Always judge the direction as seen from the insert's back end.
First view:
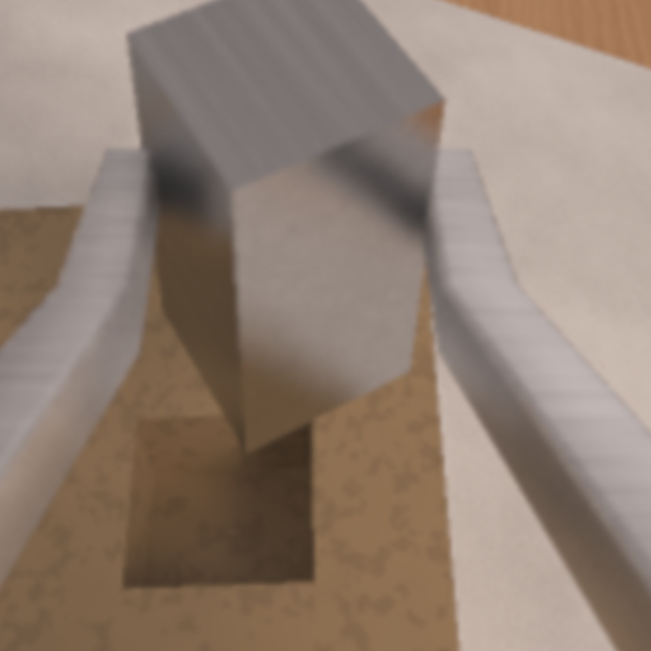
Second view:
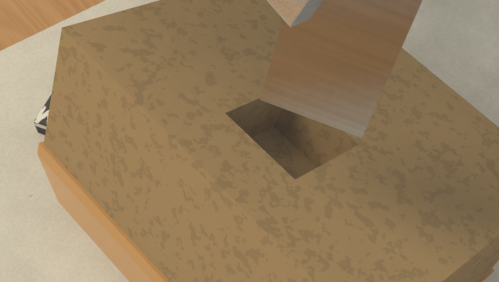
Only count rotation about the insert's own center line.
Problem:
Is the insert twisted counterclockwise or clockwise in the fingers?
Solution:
counterclockwise

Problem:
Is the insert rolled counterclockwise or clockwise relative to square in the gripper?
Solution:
counterclockwise
